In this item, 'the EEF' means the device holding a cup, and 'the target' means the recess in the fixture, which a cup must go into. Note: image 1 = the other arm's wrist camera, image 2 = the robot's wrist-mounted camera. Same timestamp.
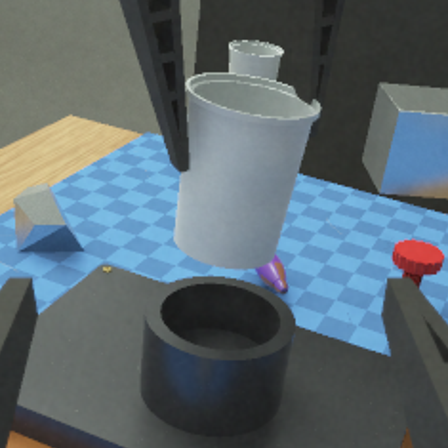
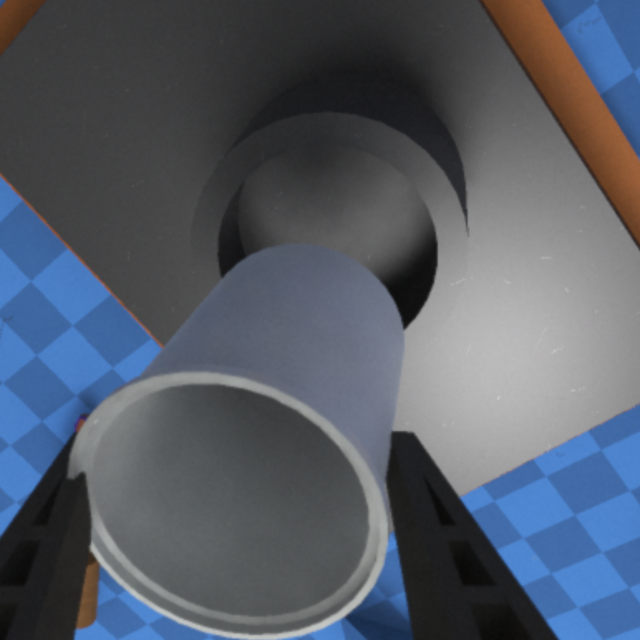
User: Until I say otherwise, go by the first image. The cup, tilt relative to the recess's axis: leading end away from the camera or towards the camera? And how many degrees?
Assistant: towards, 1.4°

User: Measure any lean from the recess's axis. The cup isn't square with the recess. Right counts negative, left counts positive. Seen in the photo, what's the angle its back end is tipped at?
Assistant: -3.4°

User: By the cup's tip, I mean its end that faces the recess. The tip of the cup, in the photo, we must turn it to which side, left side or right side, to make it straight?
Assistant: right

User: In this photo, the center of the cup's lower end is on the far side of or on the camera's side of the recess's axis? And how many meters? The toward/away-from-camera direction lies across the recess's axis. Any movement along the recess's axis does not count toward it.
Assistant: far side, 0.0045 m

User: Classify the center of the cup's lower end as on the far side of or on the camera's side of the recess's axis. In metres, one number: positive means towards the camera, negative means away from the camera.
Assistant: -0.0045

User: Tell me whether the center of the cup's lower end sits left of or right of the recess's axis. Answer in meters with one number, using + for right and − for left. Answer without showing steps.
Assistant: -0.0017

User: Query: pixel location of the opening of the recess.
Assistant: (220,314)

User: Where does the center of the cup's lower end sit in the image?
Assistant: (224,243)

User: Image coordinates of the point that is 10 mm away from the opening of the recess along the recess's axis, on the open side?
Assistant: (223,290)

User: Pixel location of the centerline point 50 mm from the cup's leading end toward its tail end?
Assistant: (253,97)

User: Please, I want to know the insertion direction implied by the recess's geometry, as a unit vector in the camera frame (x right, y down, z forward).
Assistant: [-0.10, 0.82, 0.56]

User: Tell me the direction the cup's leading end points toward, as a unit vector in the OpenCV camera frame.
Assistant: [-0.16, 0.83, 0.54]

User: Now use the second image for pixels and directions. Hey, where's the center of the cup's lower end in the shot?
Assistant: (302,342)

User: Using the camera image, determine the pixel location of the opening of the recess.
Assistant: (325,259)

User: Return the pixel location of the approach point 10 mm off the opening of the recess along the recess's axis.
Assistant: (318,280)

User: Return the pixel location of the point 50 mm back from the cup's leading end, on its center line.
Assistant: (223,515)

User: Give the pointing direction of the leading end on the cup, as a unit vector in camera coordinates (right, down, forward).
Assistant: [0.25, -0.57, 0.78]

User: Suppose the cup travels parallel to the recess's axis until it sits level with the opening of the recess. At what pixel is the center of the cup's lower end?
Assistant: (320,283)

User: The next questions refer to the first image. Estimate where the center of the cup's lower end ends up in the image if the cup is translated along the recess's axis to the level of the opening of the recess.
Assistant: (216,307)
